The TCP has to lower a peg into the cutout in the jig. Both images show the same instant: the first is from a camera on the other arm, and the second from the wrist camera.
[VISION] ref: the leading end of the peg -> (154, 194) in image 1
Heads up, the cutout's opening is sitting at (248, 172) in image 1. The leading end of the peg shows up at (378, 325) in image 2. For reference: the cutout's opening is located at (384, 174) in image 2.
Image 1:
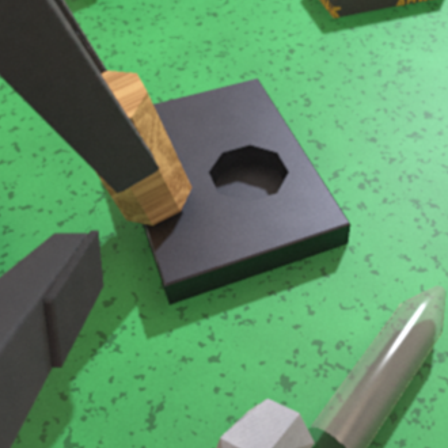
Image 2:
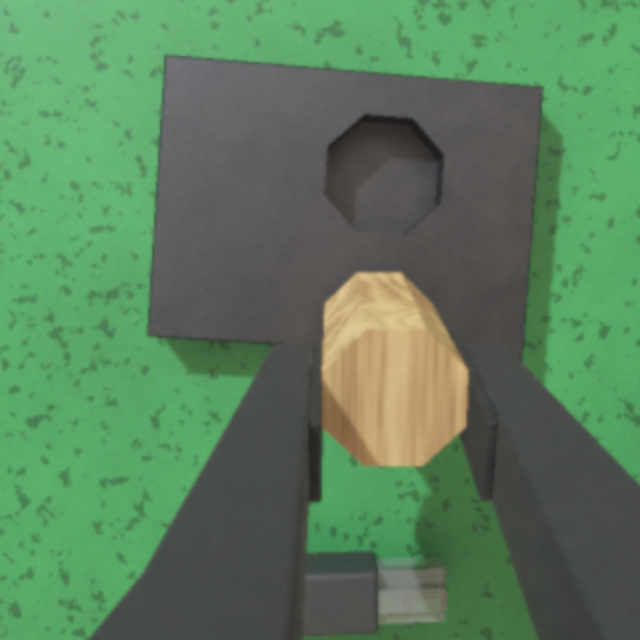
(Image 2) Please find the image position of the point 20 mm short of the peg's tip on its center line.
(385, 355)
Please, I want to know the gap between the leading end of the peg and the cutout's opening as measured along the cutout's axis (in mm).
3.2
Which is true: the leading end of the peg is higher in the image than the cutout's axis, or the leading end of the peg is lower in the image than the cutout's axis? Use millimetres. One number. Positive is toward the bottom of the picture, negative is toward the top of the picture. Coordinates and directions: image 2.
31.8
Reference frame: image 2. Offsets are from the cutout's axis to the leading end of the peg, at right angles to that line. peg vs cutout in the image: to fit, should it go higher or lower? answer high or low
high
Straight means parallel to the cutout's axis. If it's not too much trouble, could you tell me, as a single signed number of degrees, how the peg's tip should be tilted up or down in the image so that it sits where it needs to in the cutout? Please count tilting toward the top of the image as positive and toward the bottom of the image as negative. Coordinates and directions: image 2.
-11°
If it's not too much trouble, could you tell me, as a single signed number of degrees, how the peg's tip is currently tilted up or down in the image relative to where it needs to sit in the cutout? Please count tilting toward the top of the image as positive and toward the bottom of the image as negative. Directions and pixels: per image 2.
+11°
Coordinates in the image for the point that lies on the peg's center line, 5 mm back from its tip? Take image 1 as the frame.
(149, 184)
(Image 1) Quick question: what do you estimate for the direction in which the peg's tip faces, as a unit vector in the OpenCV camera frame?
[0.17, 0.63, 0.76]
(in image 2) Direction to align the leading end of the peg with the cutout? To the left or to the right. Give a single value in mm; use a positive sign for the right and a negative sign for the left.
1.5
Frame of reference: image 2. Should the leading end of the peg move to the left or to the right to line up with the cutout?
Right
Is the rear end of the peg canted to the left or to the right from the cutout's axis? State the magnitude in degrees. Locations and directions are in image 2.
1 deg left
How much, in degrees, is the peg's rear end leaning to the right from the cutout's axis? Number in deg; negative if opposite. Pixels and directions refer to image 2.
-1
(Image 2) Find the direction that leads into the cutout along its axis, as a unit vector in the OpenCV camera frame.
[-0.05, -0.03, 1.00]
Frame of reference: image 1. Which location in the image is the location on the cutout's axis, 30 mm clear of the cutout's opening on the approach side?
(244, 102)
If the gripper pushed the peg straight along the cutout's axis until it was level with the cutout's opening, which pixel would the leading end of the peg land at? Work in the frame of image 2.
(377, 323)
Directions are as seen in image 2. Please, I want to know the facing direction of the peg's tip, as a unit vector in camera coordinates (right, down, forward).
[-0.04, -0.22, 0.98]
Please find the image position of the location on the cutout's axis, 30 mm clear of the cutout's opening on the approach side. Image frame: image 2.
(399, 154)
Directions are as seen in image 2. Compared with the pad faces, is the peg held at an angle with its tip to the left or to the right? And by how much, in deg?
0 deg
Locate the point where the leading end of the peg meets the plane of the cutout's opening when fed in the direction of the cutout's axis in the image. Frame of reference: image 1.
(156, 200)
